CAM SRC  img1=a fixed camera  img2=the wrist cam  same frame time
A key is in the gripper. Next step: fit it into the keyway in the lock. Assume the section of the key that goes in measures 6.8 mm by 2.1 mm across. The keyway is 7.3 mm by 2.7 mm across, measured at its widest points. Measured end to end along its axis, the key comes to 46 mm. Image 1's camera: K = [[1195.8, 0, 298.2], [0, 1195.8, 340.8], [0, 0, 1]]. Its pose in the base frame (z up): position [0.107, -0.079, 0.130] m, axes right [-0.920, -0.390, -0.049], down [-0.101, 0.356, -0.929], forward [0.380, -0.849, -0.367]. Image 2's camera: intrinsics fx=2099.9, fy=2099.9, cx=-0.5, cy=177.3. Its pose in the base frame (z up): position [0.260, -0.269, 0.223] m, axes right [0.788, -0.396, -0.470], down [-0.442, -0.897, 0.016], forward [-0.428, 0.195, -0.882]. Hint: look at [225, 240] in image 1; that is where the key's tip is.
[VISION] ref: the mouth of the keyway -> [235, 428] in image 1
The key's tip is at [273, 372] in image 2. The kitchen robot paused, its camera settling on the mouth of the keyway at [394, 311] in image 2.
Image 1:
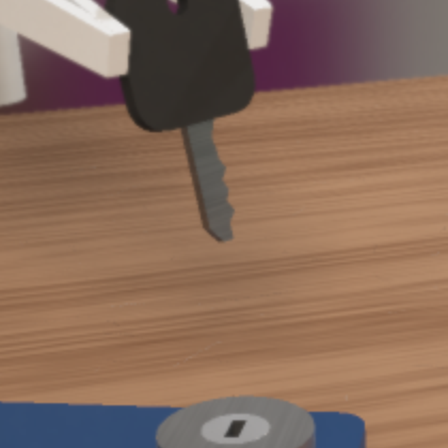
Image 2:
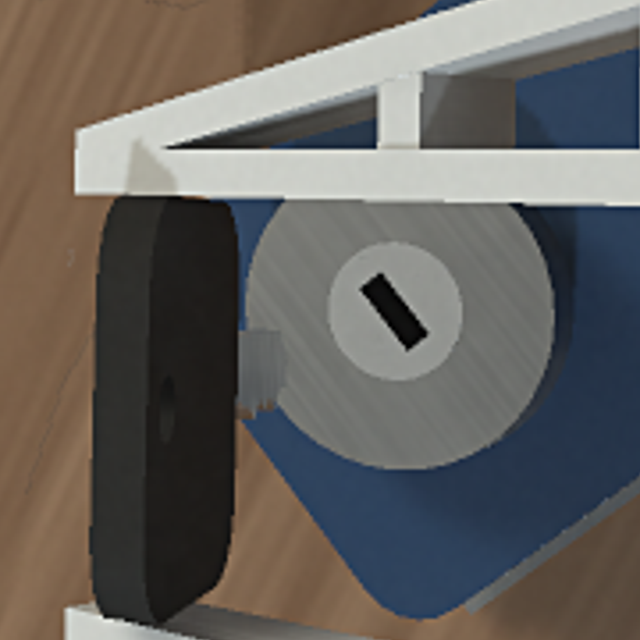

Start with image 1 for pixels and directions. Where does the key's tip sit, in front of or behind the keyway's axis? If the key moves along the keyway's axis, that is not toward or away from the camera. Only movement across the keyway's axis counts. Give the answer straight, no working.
Behind
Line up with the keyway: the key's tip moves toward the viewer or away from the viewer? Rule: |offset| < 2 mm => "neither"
Toward
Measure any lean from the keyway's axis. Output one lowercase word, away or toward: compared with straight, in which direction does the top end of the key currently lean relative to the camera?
away
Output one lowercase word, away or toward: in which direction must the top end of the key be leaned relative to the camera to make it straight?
toward
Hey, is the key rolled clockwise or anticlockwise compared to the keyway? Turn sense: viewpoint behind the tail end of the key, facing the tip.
Clockwise
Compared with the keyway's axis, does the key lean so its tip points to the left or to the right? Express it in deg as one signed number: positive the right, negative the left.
8.3
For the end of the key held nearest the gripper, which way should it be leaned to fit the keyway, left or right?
right
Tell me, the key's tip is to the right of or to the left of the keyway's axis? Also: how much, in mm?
Right, 0.8 mm
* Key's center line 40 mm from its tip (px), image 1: [174, 10]
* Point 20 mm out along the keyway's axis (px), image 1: [227, 328]
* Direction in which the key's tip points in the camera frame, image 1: [0.20, 0.94, 0.27]
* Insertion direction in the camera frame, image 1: [0.05, 0.93, 0.37]
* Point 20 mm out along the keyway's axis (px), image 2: [321, 328]
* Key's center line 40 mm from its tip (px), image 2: [145, 406]
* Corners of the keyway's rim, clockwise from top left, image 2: [359, 288], [380, 271], [429, 334], [407, 351]
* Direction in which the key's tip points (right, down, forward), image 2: [0.31, 0.04, 0.95]
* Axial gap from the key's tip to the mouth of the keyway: 35.6 mm
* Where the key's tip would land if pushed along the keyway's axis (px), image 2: [410, 334]
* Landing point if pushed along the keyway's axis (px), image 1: [239, 422]
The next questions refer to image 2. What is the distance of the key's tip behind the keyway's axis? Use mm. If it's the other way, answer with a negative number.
-0.9
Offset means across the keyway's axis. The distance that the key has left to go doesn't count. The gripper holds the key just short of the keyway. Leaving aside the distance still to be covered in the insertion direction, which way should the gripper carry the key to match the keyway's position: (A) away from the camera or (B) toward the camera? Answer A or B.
A
